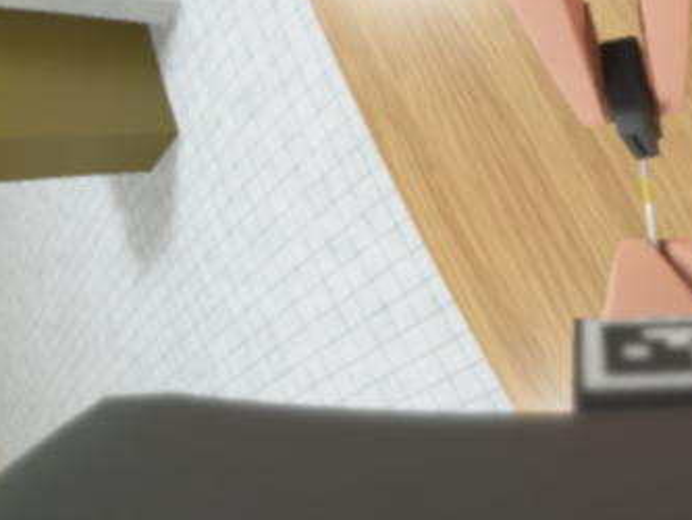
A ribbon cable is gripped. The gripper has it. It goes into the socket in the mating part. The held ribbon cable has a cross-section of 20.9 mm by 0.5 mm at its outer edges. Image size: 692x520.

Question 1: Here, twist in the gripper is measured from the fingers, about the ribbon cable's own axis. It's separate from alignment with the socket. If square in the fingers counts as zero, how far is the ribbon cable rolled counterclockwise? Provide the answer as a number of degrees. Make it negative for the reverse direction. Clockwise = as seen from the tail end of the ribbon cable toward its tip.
3
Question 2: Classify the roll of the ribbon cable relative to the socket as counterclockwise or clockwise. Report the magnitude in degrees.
11° clockwise
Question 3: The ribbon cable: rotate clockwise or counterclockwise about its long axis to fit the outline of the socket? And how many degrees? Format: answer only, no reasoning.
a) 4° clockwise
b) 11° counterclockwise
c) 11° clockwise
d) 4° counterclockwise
b
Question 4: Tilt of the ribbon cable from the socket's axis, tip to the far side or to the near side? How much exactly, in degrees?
11° to the near side
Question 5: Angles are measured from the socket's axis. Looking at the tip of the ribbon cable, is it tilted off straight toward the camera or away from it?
Toward
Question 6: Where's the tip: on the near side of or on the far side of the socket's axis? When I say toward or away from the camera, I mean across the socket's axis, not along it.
near side
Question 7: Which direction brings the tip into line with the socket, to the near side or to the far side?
far side
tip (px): (643, 161)
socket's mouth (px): (640, 146)
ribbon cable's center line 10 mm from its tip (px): (648, 203)
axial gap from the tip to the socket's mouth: 5.7 mm
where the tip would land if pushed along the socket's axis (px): (639, 139)
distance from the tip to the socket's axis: 7.0 mm
